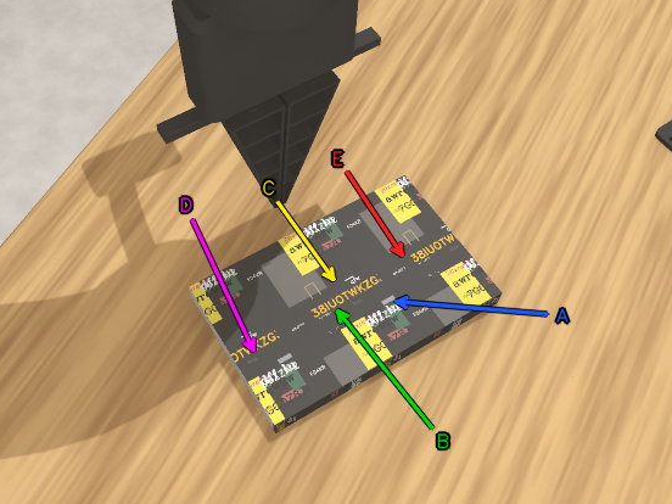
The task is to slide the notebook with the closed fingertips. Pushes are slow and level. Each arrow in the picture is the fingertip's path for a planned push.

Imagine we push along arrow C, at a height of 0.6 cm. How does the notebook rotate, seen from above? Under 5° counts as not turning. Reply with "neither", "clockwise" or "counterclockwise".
neither
